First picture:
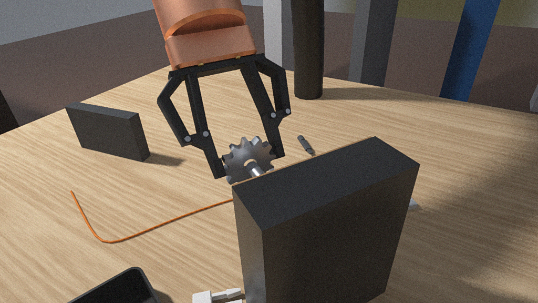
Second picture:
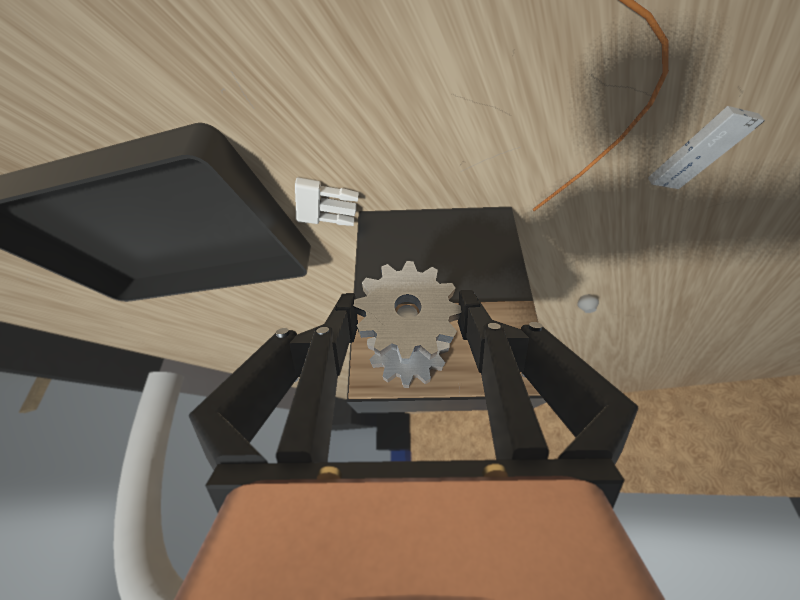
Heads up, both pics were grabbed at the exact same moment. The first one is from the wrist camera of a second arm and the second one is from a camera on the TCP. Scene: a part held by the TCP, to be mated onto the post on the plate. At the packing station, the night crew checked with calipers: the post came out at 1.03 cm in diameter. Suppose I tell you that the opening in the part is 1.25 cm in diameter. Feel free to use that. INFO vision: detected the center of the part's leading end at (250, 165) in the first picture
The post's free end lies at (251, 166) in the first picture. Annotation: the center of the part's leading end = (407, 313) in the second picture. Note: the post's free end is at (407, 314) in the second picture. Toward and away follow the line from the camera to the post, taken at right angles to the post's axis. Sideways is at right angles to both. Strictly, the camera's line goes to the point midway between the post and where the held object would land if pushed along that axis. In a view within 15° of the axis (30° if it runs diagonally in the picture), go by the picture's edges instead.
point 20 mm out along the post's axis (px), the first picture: (241, 155)
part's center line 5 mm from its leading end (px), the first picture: (248, 162)
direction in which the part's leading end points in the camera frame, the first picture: [0.41, 0.50, -0.76]
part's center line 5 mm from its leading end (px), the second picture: (407, 308)
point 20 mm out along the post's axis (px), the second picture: (406, 294)
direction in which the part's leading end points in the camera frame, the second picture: [-0.03, 0.46, 0.89]
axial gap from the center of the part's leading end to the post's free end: 1.7 mm
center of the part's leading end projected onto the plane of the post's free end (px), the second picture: (407, 314)
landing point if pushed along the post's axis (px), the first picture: (251, 166)
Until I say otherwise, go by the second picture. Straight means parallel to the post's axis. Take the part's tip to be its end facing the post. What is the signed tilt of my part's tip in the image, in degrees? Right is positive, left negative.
-4°
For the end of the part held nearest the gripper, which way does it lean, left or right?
right
